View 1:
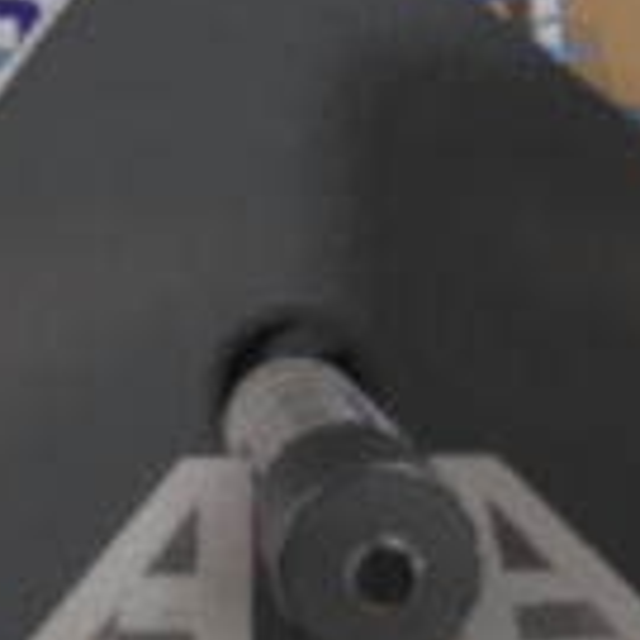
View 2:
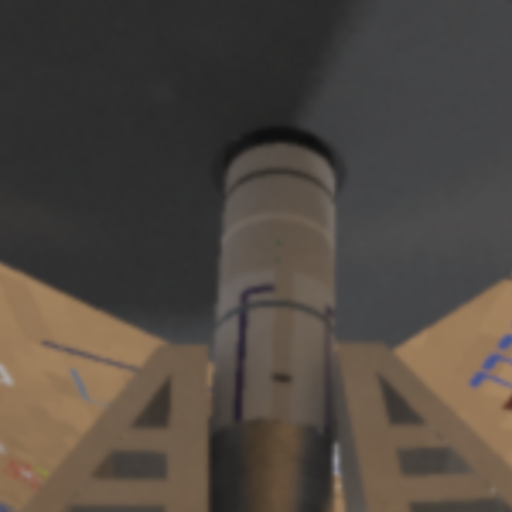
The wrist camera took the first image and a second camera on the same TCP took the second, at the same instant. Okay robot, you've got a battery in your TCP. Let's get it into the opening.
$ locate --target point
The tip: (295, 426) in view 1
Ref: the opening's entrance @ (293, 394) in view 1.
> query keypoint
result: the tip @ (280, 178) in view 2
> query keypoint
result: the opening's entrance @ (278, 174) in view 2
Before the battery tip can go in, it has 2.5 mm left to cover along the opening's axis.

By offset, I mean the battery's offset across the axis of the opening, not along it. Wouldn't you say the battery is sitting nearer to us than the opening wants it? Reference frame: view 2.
Yes

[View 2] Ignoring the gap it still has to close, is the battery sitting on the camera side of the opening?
Yes

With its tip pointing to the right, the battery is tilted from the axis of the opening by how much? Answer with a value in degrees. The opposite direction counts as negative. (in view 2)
0
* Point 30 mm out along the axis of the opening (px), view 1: (338, 463)
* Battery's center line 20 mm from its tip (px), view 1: (325, 477)
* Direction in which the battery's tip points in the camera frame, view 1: [-0.07, 0.03, 1.00]
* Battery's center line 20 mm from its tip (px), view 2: (274, 347)
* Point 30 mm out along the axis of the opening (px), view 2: (272, 434)
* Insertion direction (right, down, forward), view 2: [0.06, -0.69, 0.72]
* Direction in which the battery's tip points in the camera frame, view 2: [0.07, -0.69, 0.72]
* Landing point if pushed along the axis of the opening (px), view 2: (280, 159)
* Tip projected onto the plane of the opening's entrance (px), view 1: (292, 421)
